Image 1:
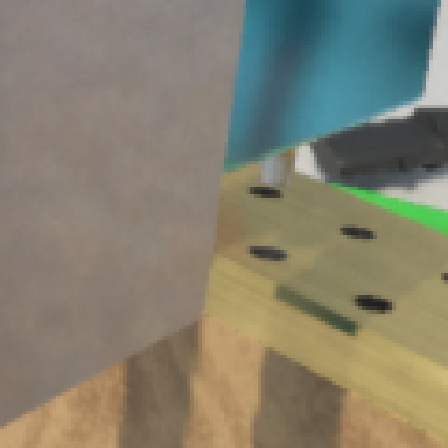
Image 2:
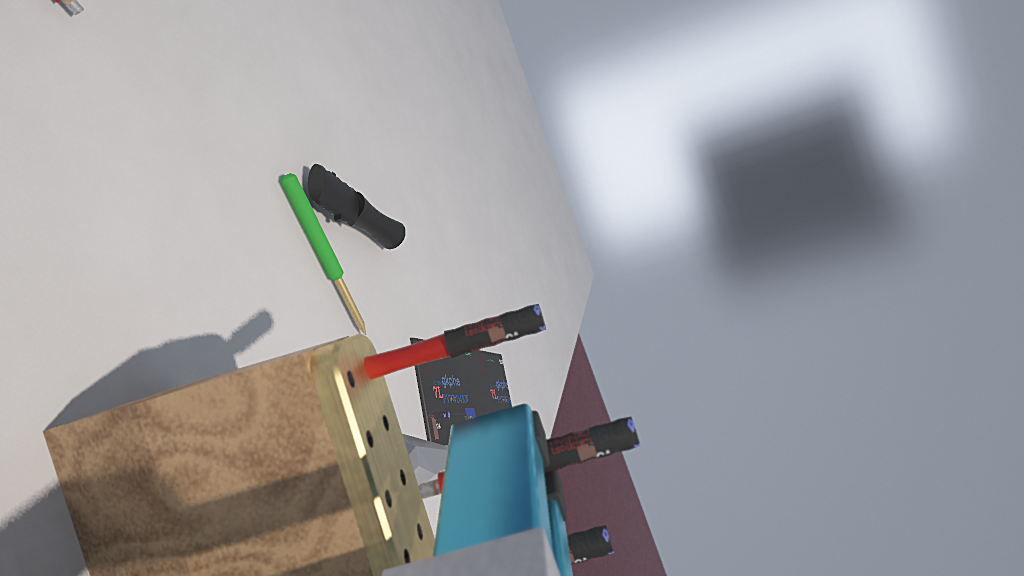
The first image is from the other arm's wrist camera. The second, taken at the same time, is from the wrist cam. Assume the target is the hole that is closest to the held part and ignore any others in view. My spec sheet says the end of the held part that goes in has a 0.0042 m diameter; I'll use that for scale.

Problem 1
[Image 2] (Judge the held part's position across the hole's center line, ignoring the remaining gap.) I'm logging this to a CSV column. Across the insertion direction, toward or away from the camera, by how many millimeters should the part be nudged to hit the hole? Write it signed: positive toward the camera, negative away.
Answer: -0.9
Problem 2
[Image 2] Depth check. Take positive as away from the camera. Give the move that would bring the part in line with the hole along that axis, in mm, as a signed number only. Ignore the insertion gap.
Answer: +0.9
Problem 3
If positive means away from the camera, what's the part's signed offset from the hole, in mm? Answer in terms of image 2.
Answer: -0.9 mm
